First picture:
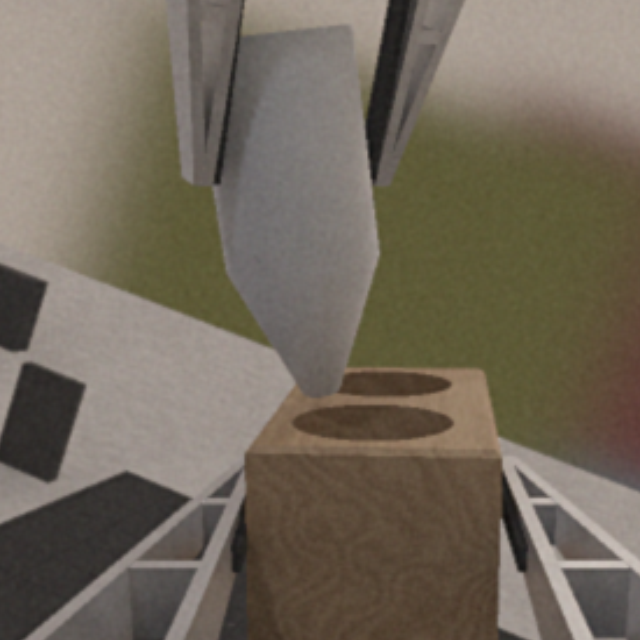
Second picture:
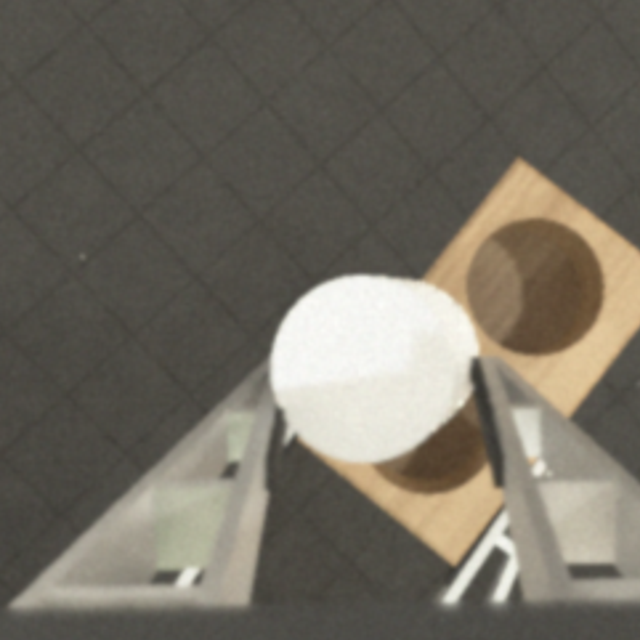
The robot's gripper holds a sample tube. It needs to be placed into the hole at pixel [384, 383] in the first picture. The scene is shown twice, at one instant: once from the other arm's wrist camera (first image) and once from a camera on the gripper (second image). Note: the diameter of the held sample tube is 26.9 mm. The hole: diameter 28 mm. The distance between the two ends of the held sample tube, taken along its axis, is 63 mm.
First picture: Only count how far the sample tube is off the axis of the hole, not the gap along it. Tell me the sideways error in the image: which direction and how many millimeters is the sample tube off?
Left, 12.2 mm

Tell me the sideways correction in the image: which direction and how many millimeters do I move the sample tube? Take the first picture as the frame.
Right, 12.2 mm

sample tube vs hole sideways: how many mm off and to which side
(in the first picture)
12.2 mm, left

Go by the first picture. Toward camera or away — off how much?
23.3 mm toward the camera.

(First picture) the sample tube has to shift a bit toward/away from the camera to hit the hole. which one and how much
away, 23.3 mm

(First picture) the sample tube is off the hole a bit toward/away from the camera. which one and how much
toward, 23.3 mm

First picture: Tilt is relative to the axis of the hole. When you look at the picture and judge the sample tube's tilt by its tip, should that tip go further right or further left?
The tip should go further left.

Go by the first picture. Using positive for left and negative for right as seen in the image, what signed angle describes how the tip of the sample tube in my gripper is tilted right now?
-7°

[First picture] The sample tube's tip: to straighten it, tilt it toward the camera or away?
Toward, by 8°.

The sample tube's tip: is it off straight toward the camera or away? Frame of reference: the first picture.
Away, by 8°.

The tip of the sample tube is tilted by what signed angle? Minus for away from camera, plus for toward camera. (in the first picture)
-8°
